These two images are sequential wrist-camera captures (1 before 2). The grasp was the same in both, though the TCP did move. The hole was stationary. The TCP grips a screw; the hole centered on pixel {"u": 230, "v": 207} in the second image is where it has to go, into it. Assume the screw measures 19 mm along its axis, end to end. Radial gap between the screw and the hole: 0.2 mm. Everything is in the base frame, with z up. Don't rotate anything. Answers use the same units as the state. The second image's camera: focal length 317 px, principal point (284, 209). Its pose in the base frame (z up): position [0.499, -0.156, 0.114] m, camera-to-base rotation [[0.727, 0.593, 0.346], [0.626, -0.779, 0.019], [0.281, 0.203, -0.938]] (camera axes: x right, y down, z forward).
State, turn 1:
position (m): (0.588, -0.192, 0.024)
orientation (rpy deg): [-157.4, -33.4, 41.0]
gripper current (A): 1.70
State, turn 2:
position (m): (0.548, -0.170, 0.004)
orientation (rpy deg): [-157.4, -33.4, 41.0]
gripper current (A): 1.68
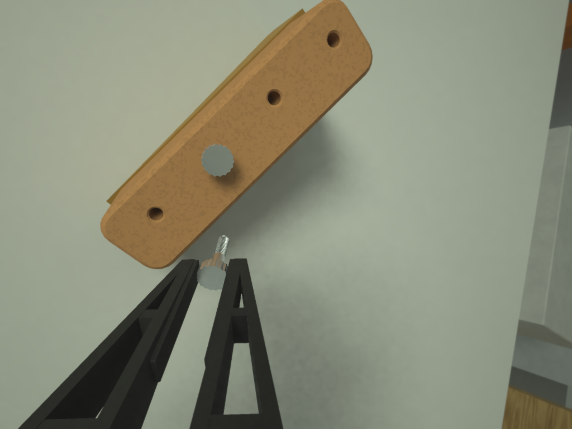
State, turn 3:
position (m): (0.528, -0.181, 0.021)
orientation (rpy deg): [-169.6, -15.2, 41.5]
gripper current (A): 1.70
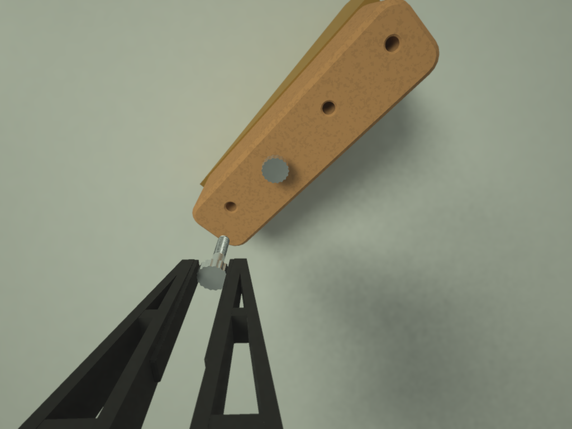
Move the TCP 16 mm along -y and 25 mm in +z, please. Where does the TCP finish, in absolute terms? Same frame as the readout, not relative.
(0.528, -0.197, 0.046)

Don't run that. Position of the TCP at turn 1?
(0.588, -0.192, 0.024)
